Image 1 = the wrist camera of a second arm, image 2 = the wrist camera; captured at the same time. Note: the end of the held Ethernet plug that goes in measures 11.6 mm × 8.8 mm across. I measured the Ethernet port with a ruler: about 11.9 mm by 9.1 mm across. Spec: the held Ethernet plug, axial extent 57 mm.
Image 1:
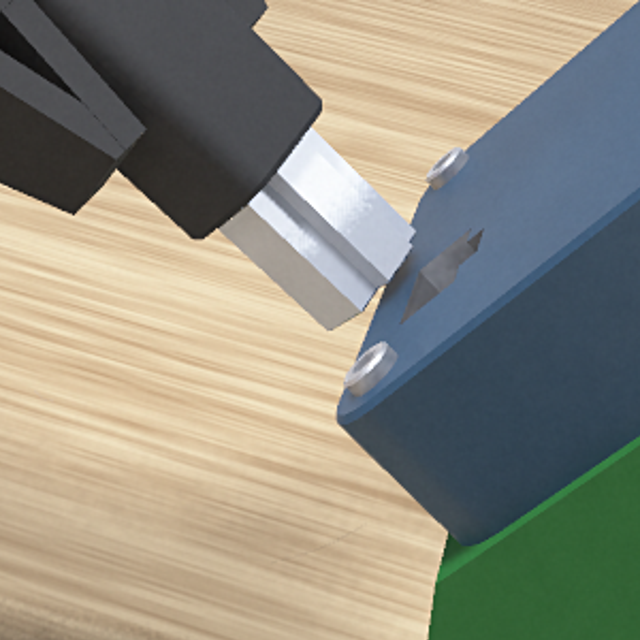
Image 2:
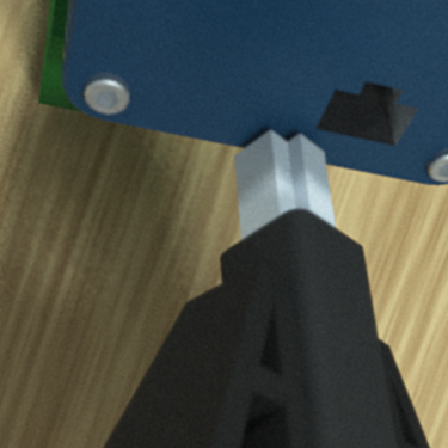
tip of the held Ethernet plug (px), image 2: [281, 162]
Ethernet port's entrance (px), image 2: [366, 118]
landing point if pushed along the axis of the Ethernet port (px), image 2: [280, 155]
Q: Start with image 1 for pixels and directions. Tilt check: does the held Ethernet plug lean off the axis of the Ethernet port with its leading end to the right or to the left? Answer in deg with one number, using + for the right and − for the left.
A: 2
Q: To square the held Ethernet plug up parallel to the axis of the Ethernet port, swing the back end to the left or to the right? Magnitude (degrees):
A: 2 degrees right
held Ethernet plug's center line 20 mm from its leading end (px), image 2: [295, 284]
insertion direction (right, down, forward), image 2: [-0.09, -0.86, 0.51]
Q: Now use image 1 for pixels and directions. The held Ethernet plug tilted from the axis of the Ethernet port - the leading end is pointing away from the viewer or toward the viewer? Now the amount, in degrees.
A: 0 degrees
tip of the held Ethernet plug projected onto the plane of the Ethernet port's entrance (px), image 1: [382, 292]
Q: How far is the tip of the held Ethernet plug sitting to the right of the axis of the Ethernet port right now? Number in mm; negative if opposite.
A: -5
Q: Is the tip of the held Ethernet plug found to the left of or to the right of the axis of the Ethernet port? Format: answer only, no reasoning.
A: left
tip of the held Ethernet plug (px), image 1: [373, 283]
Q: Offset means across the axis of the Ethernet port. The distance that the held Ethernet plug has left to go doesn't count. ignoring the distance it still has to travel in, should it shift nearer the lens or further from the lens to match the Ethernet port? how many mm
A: nearer the lens, 12 mm
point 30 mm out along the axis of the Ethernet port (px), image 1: [198, 22]
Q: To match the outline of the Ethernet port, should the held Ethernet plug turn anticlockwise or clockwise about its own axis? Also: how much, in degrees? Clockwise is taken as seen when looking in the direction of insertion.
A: 29 degrees anticlockwise
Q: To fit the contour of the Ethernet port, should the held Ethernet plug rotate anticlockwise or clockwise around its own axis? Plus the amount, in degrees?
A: 29 degrees anticlockwise
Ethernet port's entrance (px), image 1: [436, 275]
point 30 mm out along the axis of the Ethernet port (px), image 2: [401, 305]
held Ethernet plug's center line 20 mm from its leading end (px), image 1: [222, 137]
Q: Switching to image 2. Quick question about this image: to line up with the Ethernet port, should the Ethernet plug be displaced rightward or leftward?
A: It should be displaced rightward.
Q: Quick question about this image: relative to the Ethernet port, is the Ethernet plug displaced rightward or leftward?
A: It's displaced leftward.
